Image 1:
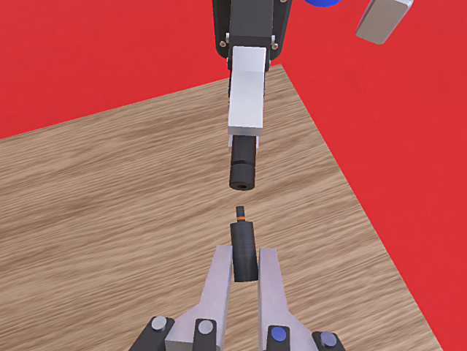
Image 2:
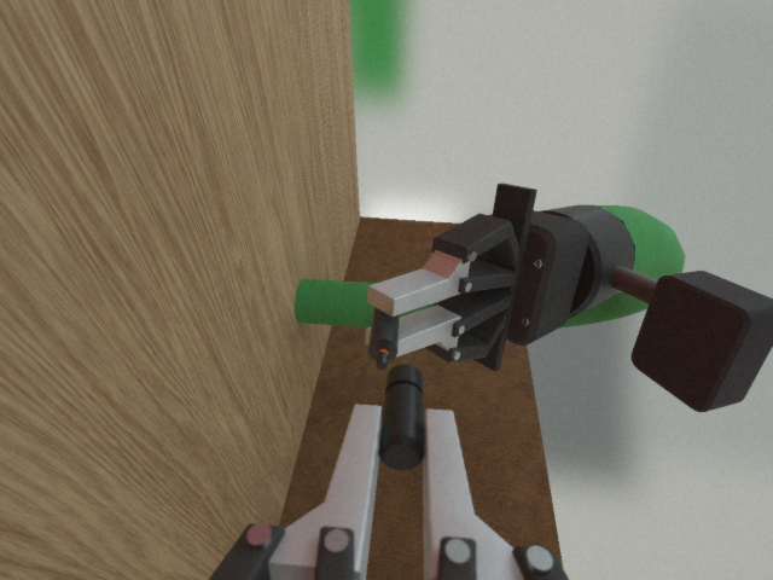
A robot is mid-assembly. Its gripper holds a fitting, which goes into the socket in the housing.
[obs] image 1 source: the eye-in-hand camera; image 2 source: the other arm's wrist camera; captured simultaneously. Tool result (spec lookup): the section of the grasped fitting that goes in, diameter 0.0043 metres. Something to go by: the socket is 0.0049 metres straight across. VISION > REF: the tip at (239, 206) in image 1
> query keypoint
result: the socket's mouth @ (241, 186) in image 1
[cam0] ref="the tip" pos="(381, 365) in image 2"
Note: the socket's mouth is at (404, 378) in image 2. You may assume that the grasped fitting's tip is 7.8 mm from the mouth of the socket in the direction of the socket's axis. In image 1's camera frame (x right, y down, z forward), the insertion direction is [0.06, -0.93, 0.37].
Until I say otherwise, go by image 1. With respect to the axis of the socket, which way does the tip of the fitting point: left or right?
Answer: left
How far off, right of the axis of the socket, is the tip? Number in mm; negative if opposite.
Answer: -0.5
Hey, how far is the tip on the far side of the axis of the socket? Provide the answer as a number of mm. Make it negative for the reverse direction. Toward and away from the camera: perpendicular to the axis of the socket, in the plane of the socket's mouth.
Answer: 8.9
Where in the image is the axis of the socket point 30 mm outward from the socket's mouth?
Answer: (238, 249)
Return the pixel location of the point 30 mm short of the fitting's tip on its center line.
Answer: (245, 268)
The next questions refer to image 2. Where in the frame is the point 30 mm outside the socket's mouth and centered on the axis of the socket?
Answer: (407, 336)
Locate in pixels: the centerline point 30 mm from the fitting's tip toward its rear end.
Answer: (385, 319)
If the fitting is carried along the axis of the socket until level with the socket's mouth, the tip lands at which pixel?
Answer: (379, 378)
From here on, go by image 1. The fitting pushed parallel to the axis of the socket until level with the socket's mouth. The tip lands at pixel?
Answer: (240, 192)
